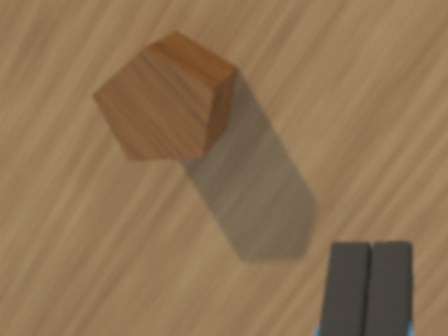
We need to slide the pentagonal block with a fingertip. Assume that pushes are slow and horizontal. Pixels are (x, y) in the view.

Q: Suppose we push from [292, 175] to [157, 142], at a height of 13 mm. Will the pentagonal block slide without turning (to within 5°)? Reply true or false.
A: false
